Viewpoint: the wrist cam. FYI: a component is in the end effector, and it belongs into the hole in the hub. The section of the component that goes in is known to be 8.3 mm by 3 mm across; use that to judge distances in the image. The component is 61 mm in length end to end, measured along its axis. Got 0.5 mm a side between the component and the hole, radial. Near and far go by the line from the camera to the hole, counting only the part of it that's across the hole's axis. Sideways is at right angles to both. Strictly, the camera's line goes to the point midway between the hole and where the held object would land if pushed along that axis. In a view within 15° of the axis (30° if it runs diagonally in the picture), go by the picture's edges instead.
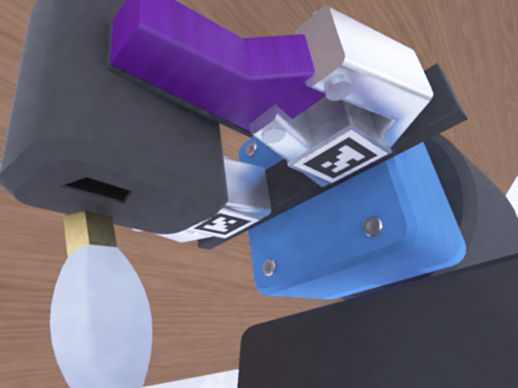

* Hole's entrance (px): (102, 190)
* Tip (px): (91, 216)
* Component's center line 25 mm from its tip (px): (115, 383)
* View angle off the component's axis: 72 degrees
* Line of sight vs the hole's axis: 62 degrees
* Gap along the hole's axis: 2 mm
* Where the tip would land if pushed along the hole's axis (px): (91, 206)
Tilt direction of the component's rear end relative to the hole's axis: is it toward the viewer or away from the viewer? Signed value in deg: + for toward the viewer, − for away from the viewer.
-5
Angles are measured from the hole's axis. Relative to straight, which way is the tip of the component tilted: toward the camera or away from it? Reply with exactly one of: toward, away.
toward
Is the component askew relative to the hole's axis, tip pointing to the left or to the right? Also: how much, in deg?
Left, 10 degrees
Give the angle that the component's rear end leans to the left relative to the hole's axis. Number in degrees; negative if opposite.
-10
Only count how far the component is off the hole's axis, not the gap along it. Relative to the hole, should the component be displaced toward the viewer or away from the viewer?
Toward the viewer
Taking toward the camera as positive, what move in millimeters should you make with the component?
6 mm
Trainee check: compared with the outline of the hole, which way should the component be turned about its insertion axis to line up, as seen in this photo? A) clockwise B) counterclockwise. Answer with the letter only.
B
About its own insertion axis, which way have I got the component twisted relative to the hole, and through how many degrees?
Clockwise, through 19 degrees.
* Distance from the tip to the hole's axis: 6 mm
